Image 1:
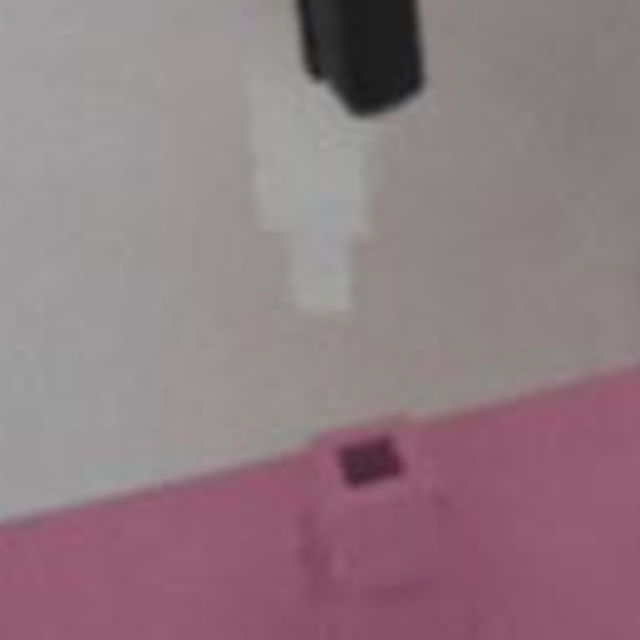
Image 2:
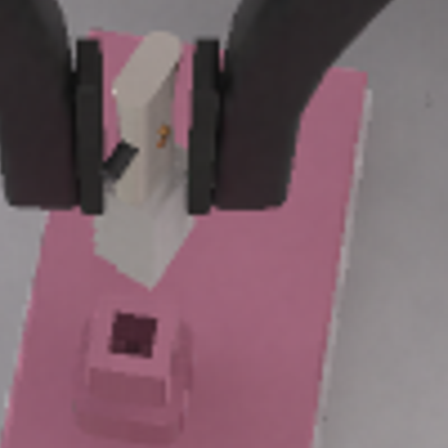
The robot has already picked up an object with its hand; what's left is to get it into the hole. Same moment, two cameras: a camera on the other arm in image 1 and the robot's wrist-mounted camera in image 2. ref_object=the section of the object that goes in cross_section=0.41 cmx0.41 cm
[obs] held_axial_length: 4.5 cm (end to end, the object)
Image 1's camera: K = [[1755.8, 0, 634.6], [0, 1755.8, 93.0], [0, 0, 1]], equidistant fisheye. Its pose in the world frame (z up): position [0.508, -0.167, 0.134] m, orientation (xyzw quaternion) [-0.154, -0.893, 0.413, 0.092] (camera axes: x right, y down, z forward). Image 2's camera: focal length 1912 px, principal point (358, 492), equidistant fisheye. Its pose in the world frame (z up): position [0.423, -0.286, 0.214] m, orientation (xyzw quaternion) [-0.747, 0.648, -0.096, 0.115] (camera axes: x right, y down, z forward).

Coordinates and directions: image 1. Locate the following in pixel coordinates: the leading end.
(327, 301)
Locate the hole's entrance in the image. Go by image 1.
(370, 461)
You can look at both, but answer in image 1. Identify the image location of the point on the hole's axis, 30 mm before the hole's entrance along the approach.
(326, 143)
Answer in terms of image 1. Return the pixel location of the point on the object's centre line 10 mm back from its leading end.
(319, 186)
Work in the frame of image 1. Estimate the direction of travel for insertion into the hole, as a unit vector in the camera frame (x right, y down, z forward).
[0.00, 0.83, 0.56]
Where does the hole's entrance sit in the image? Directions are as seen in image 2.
(133, 335)
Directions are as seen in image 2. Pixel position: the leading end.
(144, 267)
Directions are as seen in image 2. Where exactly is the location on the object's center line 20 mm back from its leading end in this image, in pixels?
(145, 191)
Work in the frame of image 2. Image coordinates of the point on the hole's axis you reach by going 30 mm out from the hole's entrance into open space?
(132, 218)
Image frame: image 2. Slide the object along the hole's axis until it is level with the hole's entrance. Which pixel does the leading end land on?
(144, 325)
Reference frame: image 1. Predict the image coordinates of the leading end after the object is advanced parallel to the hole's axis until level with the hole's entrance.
(351, 456)
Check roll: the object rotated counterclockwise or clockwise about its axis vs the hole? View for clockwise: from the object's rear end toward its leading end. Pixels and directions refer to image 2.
clockwise
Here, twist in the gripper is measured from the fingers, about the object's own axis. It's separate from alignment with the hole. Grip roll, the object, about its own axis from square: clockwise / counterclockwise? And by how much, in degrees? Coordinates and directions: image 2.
Unclear from this view: probably between 52° clockwise and 24° clockwise. I'd look again from closer, or from another side.
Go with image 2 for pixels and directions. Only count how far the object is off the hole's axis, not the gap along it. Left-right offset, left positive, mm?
-1 mm
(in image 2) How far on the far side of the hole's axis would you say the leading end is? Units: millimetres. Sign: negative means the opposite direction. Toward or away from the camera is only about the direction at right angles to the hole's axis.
1
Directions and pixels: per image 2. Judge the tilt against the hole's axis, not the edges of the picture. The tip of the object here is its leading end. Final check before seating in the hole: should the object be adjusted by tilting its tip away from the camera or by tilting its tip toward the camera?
It should be adjusted by tilting its tip 3° toward the camera.
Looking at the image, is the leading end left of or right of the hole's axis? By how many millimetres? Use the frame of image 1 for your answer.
1 mm left
